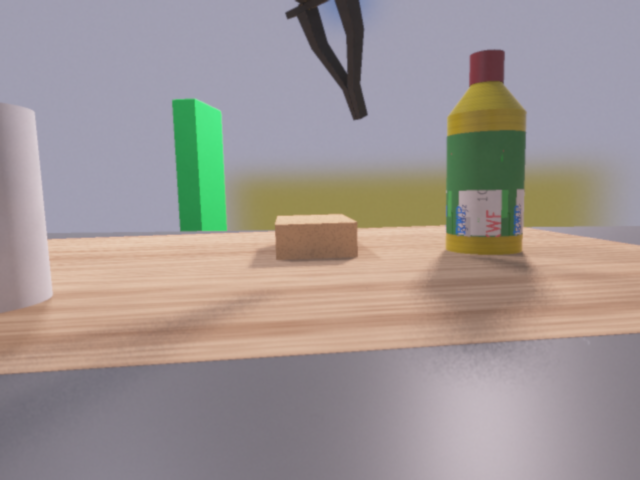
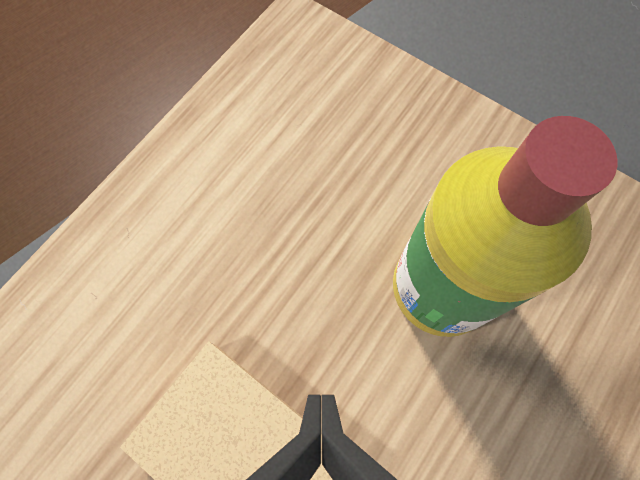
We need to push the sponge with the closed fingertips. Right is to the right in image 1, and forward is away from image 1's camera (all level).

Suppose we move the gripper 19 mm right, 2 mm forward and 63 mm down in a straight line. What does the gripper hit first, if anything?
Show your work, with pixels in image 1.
Path of the gripper's tip: (360, 117) to (382, 189)
Height above the table: 118 mm to 55 mm
Nothing is in the way.
Answer: Nothing
